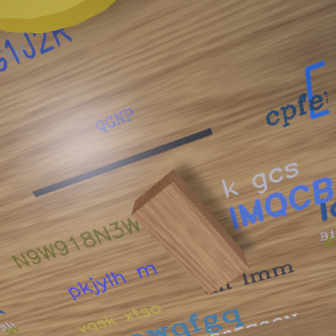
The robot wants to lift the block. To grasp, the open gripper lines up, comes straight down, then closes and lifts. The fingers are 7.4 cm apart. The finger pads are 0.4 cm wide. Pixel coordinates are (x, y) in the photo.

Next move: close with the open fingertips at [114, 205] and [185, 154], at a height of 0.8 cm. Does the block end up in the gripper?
No.
